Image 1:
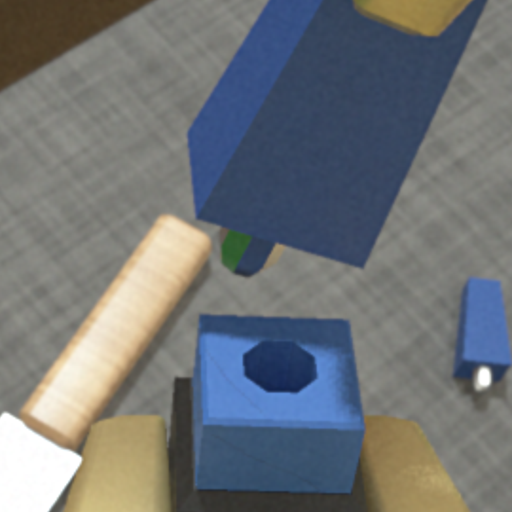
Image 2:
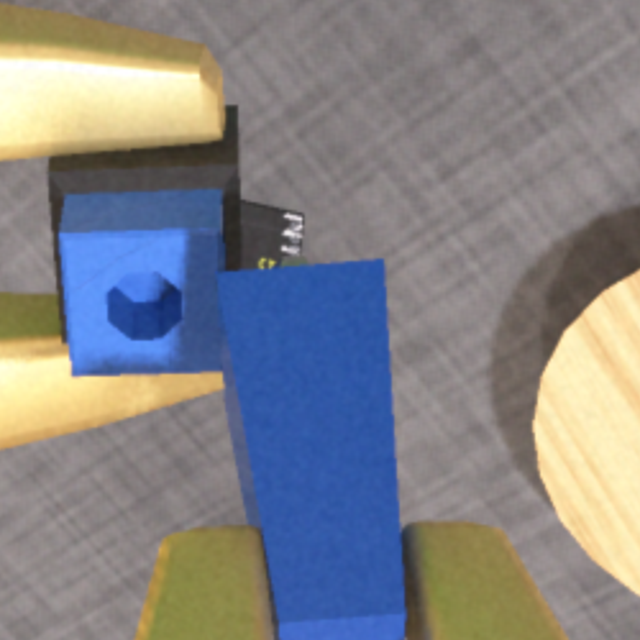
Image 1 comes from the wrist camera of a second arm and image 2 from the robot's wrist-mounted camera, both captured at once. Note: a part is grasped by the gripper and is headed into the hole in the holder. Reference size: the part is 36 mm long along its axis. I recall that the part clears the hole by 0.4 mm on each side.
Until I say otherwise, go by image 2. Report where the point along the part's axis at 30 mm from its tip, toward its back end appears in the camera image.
(332, 582)
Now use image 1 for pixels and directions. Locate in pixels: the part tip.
(238, 263)
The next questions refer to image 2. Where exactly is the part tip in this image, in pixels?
(293, 272)
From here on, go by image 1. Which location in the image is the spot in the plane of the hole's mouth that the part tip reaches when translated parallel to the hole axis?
(238, 269)
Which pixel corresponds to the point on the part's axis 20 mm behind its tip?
(345, 65)
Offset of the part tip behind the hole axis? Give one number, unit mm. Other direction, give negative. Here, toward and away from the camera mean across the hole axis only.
11.1
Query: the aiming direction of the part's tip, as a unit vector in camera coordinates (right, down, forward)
[-0.36, 0.67, 0.65]
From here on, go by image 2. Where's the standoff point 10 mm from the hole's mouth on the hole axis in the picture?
(140, 366)
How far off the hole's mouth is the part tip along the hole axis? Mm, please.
0.7 mm
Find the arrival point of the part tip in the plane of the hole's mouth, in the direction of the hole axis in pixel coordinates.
(292, 268)
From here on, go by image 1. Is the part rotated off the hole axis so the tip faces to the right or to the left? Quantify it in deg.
Left, 18 degrees
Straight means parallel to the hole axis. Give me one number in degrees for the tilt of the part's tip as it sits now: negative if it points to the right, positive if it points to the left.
+18°
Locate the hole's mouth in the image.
(279, 366)
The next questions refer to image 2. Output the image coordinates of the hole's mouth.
(144, 306)
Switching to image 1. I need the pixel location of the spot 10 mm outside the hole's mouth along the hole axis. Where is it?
(295, 270)
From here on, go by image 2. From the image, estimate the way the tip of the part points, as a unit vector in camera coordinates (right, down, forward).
[-0.04, -0.78, 0.62]
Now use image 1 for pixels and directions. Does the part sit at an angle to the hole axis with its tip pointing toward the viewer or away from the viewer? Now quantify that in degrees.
Toward, 6 degrees
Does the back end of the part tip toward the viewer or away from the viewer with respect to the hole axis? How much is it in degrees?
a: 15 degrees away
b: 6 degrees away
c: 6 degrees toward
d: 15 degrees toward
b
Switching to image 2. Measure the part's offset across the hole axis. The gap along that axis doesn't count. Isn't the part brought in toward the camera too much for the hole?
Yes
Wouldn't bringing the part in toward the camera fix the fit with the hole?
No
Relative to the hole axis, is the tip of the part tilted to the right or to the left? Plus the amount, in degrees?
Left, 3 degrees
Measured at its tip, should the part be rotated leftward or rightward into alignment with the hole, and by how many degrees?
Rightward, 3°
